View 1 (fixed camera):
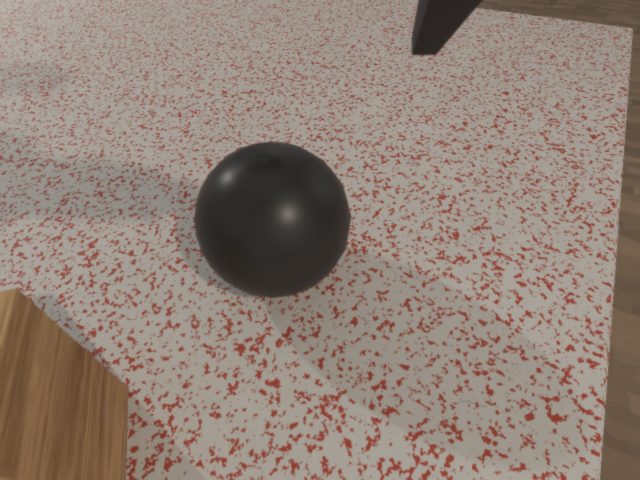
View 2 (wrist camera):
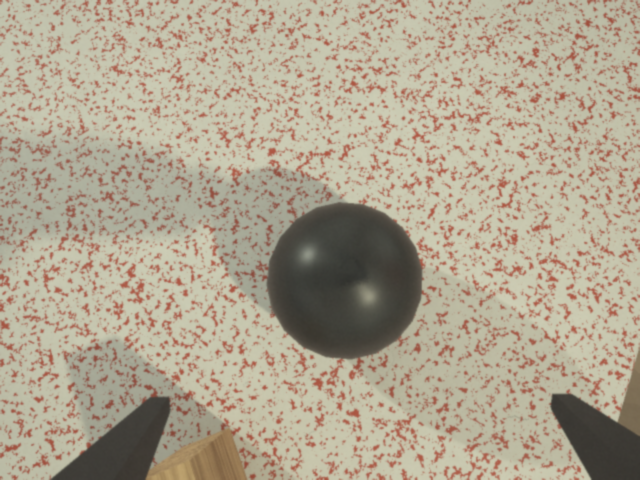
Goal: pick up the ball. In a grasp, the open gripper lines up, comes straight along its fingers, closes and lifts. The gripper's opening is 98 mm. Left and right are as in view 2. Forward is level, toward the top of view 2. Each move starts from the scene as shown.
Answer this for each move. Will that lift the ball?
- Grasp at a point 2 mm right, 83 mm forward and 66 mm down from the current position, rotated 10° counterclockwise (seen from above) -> No
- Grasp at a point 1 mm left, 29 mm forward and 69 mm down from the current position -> No
